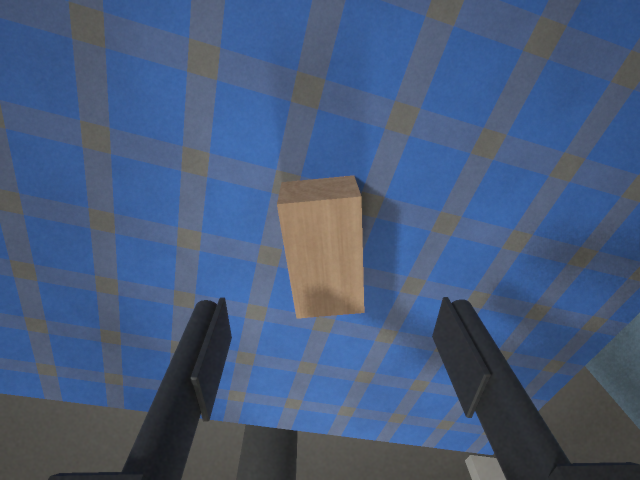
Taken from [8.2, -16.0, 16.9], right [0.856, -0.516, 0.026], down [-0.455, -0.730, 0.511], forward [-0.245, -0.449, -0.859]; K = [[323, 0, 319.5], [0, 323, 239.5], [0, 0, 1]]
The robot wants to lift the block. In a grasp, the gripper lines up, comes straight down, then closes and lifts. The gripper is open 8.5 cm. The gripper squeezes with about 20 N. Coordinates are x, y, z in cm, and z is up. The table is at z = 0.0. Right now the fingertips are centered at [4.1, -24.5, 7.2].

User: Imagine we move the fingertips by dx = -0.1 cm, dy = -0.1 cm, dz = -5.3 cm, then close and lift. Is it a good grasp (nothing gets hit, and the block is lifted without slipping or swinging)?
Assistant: Yes
